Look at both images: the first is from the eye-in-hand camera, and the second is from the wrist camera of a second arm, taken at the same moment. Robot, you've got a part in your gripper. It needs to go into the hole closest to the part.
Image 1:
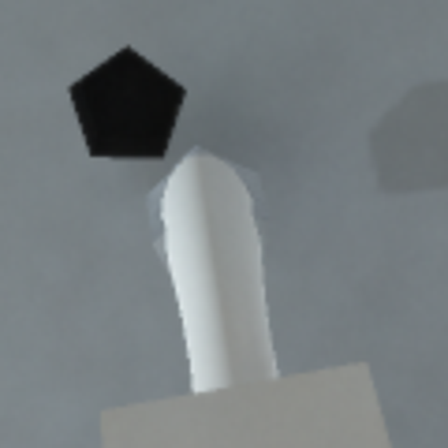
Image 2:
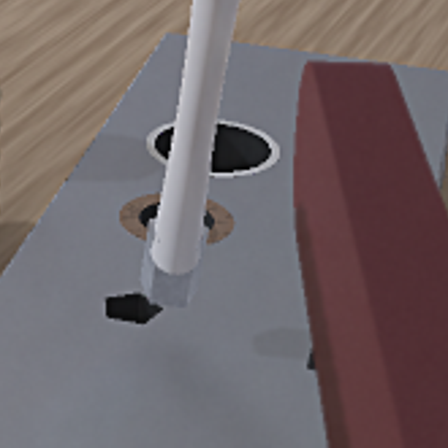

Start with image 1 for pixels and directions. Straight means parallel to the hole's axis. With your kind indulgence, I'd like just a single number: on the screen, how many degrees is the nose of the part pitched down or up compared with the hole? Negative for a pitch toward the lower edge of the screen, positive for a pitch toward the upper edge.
+4°
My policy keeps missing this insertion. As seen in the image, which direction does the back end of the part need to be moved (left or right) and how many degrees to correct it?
Left, 5 degrees
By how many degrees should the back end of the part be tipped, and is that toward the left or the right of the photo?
5°, toward the left.
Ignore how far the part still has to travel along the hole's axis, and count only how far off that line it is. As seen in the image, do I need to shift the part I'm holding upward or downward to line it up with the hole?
upward
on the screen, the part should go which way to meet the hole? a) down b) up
b
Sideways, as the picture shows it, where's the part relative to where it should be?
Too far right
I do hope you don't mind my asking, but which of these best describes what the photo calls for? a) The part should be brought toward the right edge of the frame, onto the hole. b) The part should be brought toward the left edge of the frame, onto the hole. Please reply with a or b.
b
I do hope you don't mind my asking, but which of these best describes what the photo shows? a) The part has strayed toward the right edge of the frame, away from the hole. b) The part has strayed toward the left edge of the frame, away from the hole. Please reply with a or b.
a
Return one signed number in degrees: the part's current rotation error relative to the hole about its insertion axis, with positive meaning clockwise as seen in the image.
-11
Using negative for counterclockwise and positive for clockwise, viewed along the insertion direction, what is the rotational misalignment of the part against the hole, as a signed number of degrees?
-11°
